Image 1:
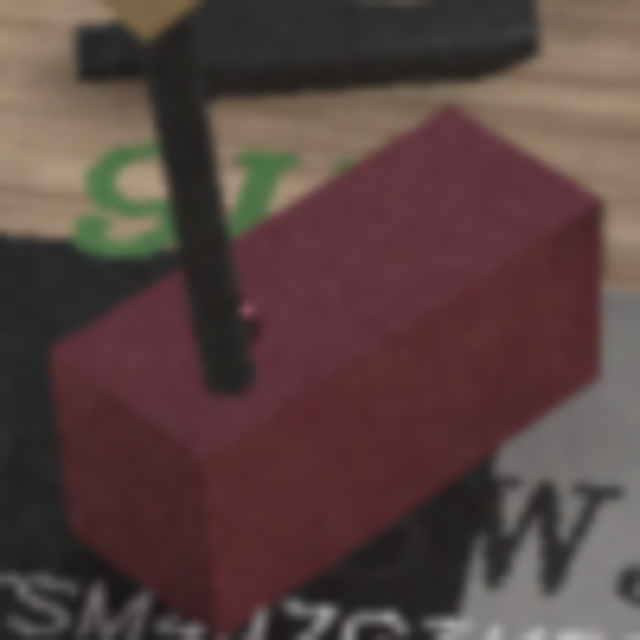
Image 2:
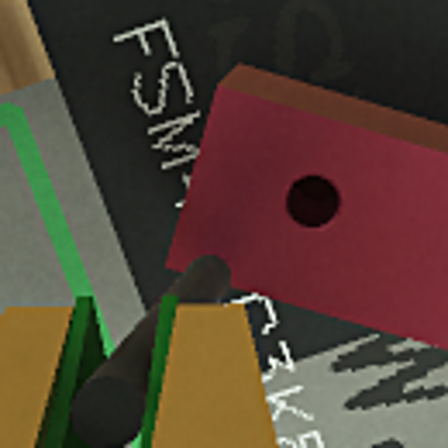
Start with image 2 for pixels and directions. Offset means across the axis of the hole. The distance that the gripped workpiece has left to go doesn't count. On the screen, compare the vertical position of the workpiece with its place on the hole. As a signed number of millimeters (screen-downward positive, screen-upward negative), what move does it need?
-6.3 mm
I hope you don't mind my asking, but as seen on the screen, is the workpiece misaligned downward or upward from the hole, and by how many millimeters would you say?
Downward, 6.3 mm
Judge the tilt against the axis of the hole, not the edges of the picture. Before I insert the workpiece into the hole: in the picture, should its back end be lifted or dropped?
Dropped
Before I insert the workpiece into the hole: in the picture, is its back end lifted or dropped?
Lifted
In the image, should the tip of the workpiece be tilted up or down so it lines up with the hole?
up
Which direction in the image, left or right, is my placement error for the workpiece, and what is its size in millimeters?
Left, 9.7 mm
